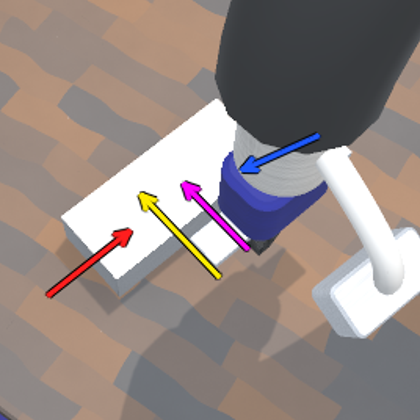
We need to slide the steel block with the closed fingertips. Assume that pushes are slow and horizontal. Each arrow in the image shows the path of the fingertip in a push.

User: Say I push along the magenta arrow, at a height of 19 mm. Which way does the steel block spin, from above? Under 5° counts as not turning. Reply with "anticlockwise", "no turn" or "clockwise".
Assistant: anticlockwise
